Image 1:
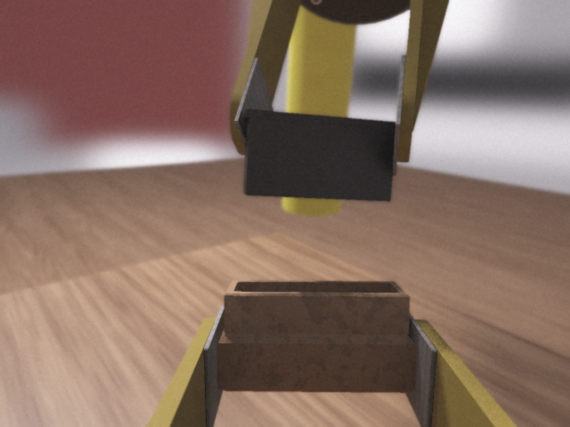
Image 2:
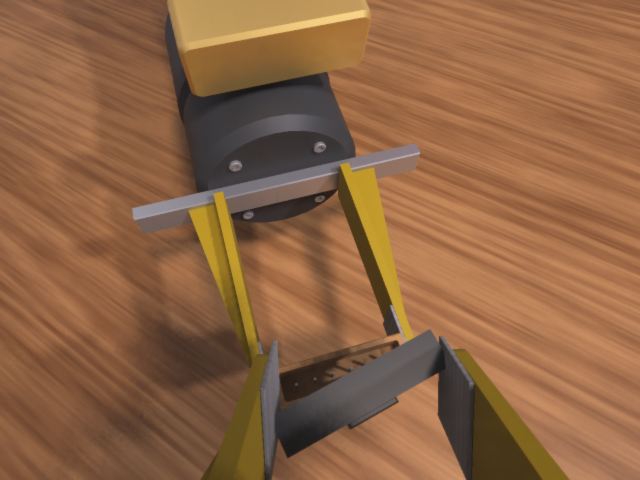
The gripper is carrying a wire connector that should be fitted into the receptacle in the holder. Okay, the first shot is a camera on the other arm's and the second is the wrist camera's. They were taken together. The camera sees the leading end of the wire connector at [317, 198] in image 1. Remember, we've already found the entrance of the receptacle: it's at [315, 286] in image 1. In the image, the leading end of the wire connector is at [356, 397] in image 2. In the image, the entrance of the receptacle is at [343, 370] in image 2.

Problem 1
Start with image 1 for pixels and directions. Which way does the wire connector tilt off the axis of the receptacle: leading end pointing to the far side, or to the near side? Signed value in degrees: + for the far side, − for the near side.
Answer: -1
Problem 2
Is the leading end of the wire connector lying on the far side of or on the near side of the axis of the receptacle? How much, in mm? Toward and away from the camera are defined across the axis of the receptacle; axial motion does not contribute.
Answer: far side, 10.3 mm
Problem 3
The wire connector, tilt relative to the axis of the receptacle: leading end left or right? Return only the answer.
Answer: left
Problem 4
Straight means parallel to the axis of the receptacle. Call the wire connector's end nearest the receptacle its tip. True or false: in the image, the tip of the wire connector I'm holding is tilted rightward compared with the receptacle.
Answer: False
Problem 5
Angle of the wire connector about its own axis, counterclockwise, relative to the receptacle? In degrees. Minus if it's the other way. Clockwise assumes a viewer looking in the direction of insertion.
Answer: +12
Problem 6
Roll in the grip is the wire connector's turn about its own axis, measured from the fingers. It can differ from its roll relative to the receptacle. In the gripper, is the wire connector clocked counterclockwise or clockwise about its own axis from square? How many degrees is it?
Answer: counterclockwise, 26°
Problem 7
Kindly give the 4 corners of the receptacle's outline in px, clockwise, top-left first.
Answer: [237, 281], [390, 282], [399, 292], [233, 291]
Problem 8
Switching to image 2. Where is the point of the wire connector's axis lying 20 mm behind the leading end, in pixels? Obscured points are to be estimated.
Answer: [362, 390]
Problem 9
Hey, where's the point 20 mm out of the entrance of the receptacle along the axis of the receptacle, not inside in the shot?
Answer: [348, 358]
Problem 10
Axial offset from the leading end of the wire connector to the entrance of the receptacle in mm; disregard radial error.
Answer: 21.4 mm
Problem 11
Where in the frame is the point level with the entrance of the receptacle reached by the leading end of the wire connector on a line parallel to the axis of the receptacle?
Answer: [350, 404]
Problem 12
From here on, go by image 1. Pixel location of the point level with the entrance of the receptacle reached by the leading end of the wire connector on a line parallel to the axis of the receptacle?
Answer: [316, 276]
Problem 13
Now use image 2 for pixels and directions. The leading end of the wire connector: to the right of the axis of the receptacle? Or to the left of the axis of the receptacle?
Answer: right
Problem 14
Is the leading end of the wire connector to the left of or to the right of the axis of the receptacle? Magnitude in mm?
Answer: right, 1.9 mm
